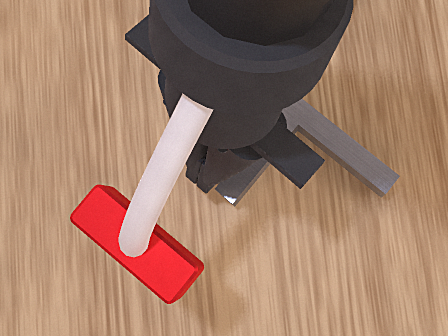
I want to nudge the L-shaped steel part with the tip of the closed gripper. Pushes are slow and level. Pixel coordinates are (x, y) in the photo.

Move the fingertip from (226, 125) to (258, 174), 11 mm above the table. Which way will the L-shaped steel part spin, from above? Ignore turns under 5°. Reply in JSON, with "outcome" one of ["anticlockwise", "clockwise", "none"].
{"outcome": "anticlockwise"}
